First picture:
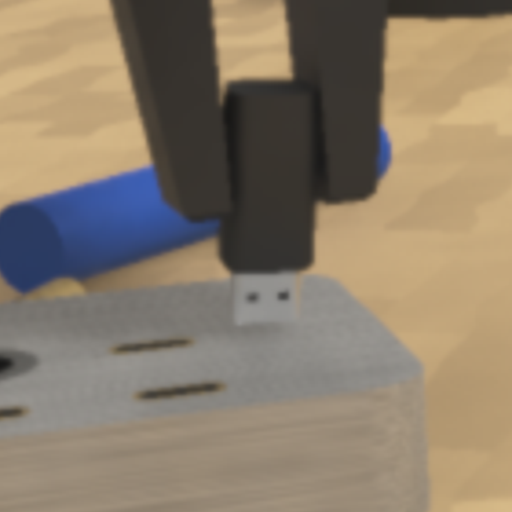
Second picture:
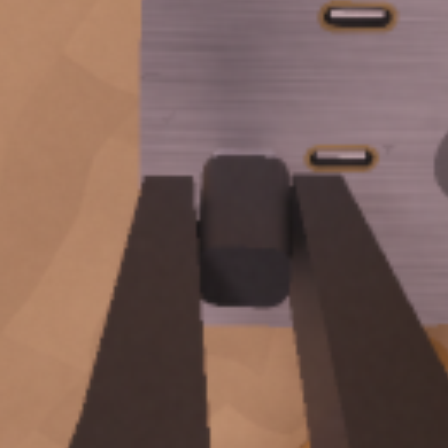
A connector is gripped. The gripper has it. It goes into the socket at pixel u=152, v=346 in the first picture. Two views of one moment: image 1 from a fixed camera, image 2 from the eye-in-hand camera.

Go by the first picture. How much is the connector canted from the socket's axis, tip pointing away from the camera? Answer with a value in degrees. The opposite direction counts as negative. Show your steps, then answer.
If it were straight, the connector would be seen about 76° from end-on
It's seen about 71° from end-on
Its rear end leans 76 - 71 = 5° towards the camera, so its tip points away from the camera
=> +5

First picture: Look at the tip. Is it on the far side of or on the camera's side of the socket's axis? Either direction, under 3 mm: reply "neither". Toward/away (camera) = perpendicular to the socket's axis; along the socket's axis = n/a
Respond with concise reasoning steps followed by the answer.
The first picture: tip at [264, 320], socket at [152, 346]
The second picture: tip at [245, 157], socket at [341, 158]
Let g be the gap along the axis, d the offset away from the first picture's camera, and s the offset to the right in the first picture
s ≈ 12.9 mm
In the first picture it looks 1.9 mm out along the axis: 0.97 g + 0.25 d - 0.01 s = 1.9
In the second picture it looks -3.1 mm out along the axis: 0.55 g + 0.75 d - 0.36 s = -3.1
Solving: g = 1.9 mm, d = 0.6 mm
=> neither

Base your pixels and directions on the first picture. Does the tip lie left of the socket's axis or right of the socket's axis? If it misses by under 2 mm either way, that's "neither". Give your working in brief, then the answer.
Tip at [264, 320], socket at [152, 346]
Gap along the axis ≈ 1.8 mm
Pushed straight in, it lands at [265, 335]
Its miss has a component of 113.6 px right
Scale that way ≈ 8.8 px/mm
Offset = 113.6 / 8.8 = 12.9 mm
=> Right
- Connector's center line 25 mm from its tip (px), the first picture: [270, 115]
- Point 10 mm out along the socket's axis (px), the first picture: [146, 262]
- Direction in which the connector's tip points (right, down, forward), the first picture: [-0.08, 0.97, 0.24]
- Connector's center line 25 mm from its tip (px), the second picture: [243, 260]
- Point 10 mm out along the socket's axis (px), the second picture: [352, 201]
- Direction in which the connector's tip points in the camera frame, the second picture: [0.05, -0.31, 0.95]
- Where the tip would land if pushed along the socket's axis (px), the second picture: [245, 149]
